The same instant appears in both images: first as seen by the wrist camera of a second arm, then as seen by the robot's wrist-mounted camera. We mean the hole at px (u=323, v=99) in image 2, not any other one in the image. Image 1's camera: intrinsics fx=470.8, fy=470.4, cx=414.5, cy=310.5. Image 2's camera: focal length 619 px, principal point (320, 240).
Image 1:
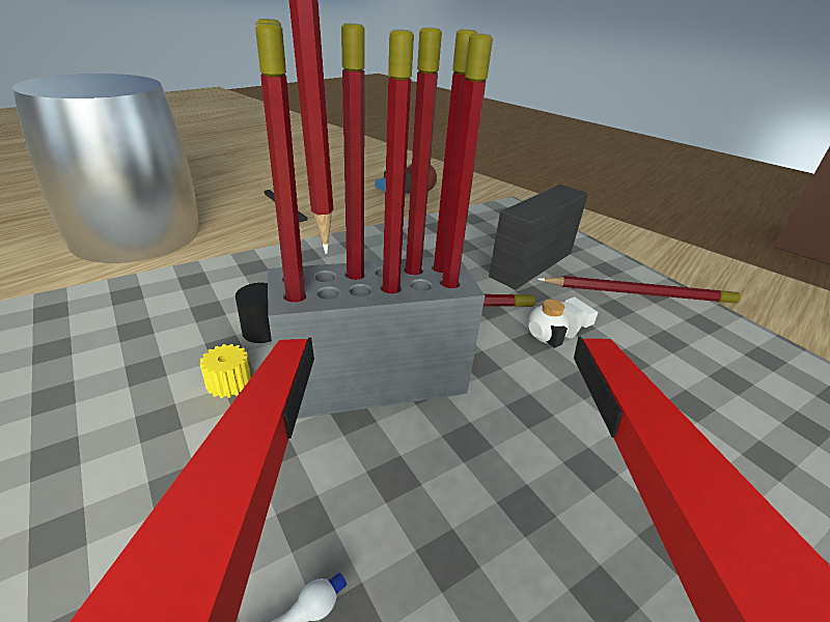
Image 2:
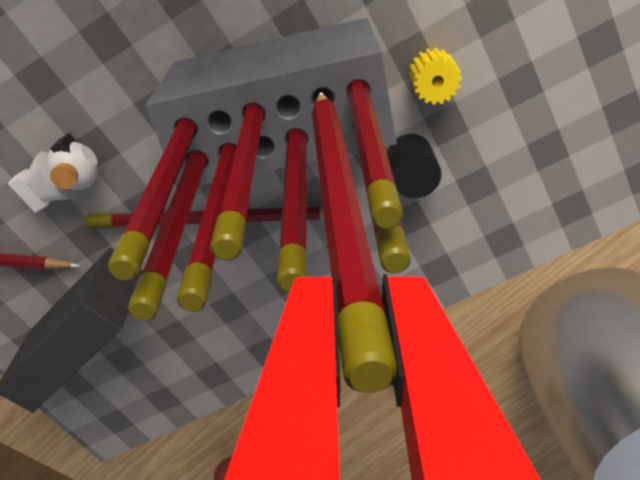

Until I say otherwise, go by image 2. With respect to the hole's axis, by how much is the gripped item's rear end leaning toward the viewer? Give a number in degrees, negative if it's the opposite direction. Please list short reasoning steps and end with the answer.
If it were straight, the gripped item would be seen about 18° from end-on
It's seen about 17° from end-on
Its rear end leans 18 - 17 = 1° toward the viewer, so its leading end points away from the viewer
So: 1
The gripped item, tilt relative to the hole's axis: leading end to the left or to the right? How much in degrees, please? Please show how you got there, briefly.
Leading end at (321, 94)
50 mm back along its center line: (330, 144)
If it were straight, that would be at (324, 149)
The difference has a component of 5.6 px to the right
At about 3.51 px/mm, that's 5.6 / 3.51 = 1.6 mm
Its rear end leans asin(1.6 / 50) = 2° that way, so its leading end points to the left
So: 2° left
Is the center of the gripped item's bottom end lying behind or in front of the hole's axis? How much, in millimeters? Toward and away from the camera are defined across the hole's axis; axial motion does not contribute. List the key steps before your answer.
Image 2: leading end at (321, 94), hole at (323, 99)
Image 1: leading end at (326, 253), hole at (328, 292)
Let g be the gap along the axis, d the offset away from image 2's camera, and s the offset to the right in image 2
s ≈ -0.6 mm
In image 2 it looks -2.0 mm out along the axis: 0.32 g + 0.95 d = -2.0
In image 1 it looks 15.7 mm out along the axis: 0.84 g + 0.55 d + 0.04 s = 15.7
Solving: g = 25.8 mm, d = -10.8 mm
So: 10.8 mm in front
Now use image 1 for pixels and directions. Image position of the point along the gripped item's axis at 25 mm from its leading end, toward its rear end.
(320, 193)
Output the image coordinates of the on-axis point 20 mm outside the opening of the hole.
(326, 253)
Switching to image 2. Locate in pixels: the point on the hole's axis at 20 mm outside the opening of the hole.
(324, 117)
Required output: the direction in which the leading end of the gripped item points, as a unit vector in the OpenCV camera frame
[-0.05, -0.49, 0.87]
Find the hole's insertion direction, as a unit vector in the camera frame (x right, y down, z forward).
[-0.02, -0.52, 0.85]
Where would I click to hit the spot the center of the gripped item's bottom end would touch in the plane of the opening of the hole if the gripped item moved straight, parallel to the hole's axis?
(319, 73)
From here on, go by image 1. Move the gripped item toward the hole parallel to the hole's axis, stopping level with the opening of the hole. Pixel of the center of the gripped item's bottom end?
(328, 306)
